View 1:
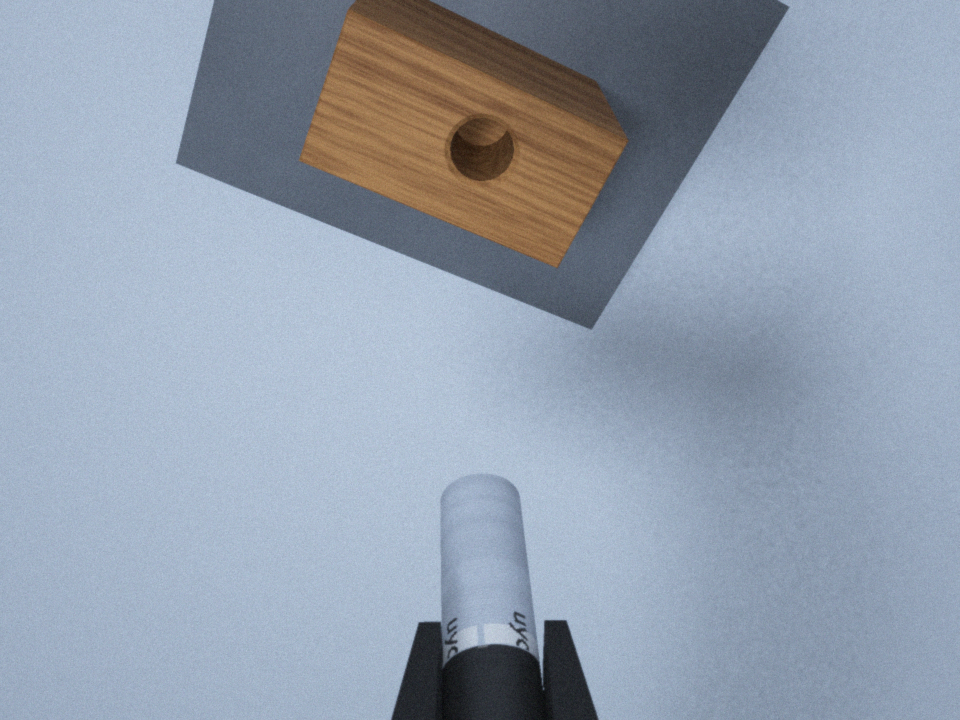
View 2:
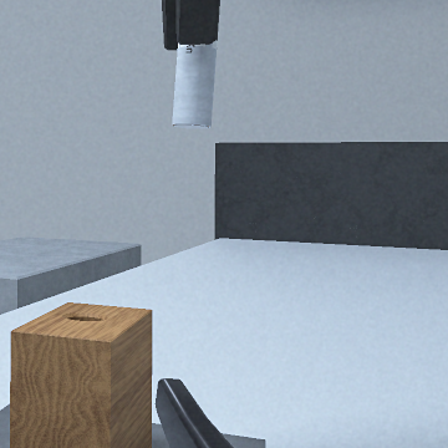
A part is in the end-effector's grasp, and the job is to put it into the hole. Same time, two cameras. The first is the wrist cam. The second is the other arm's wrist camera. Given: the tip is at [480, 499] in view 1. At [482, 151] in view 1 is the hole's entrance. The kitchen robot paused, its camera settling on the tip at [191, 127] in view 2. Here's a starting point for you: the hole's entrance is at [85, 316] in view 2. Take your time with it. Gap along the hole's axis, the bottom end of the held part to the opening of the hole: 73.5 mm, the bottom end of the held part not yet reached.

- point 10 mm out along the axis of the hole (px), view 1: [482, 166]
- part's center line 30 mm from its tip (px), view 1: [490, 652]
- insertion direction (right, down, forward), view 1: [0.00, -0.54, 0.84]
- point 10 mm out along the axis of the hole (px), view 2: [85, 291]
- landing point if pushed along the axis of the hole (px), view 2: [190, 318]
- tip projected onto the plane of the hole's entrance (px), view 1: [479, 302]
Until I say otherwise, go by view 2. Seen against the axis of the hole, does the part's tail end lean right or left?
right
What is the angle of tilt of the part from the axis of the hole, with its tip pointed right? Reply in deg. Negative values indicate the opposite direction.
-4
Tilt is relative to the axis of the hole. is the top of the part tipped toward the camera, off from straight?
no
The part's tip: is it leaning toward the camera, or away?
toward
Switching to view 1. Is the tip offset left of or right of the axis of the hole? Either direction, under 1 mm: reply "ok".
ok
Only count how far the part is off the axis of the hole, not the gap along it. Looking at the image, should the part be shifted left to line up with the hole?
No
